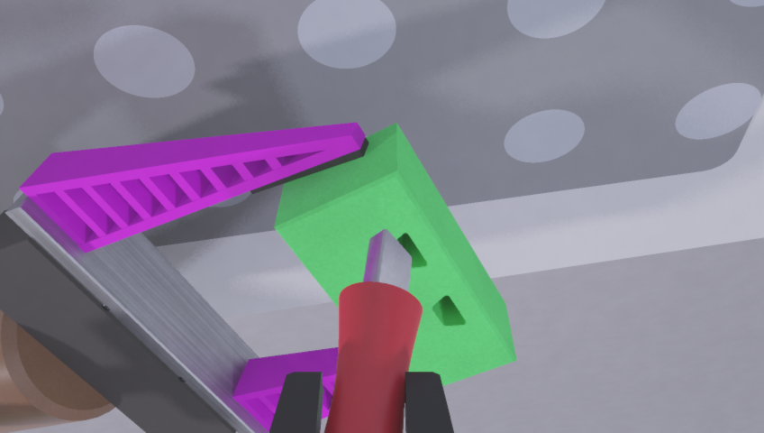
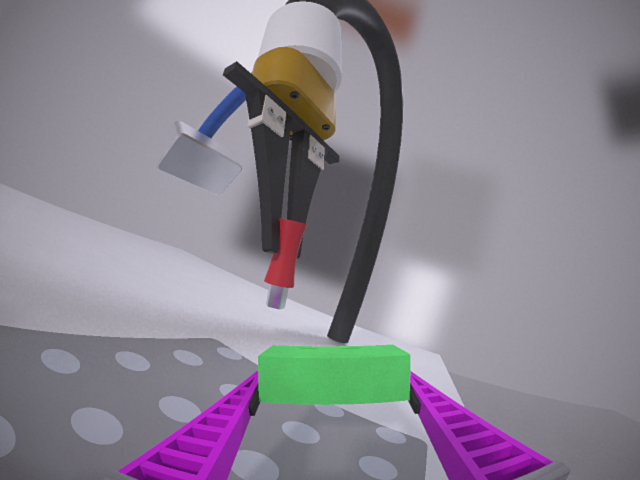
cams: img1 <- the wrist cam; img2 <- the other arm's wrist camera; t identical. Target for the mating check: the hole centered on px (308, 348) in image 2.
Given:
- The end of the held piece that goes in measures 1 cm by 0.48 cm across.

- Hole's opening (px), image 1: (407, 253)
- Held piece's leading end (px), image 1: (388, 245)
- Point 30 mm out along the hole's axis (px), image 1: (410, 358)
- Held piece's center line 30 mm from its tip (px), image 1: (367, 407)
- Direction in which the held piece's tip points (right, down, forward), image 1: [0.11, -0.80, 0.60]
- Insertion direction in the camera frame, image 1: [0.01, -0.59, 0.81]
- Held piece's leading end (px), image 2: (274, 307)
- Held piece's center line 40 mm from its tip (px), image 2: (290, 228)
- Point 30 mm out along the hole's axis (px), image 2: (308, 286)
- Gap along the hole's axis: 19.6 mm
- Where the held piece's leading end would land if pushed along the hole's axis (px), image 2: (274, 345)
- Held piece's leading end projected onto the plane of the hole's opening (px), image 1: (388, 185)
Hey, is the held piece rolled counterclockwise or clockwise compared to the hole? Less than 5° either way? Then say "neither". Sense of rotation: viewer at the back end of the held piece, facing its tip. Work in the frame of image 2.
neither
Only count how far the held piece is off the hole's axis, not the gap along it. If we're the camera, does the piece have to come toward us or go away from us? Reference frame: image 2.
toward us
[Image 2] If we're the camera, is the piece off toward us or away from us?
away from us
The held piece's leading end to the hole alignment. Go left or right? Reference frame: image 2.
Right
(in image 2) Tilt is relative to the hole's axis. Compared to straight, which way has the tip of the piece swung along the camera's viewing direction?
Away from the camera
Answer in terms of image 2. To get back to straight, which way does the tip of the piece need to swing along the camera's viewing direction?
Toward the camera
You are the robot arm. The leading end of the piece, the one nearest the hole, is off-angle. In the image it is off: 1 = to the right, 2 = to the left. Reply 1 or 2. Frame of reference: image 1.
1
